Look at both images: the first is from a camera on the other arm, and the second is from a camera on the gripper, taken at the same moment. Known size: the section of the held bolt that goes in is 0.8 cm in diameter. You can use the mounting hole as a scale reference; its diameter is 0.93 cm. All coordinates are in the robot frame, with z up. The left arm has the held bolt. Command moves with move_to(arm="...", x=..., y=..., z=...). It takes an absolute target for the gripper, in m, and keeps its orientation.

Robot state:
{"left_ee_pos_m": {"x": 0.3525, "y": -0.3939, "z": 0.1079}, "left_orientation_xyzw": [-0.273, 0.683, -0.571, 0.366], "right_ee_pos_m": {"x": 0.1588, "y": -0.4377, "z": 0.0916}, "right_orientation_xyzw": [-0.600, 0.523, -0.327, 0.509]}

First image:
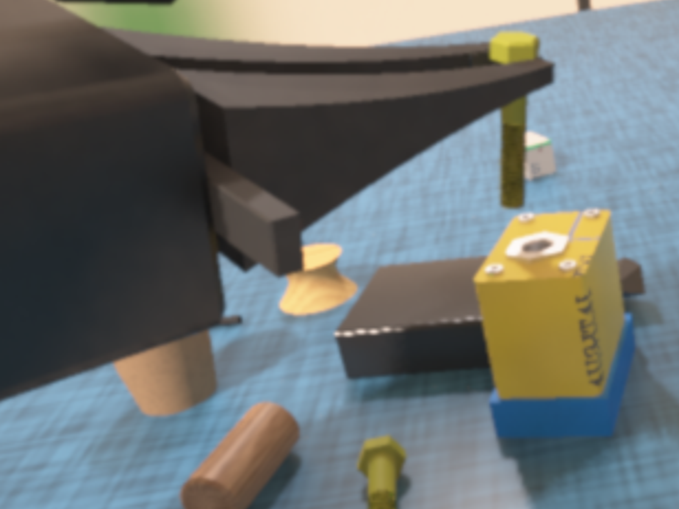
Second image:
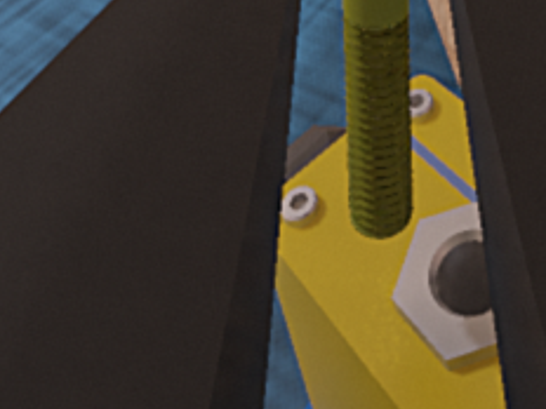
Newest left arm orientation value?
[-0.273, 0.683, -0.571, 0.366]

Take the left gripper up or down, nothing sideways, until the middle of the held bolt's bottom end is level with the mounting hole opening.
move_to(arm="left", x=0.3525, y=-0.3939, z=0.0962)

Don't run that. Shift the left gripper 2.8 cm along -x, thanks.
move_to(arm="left", x=0.3245, y=-0.3939, z=0.1079)
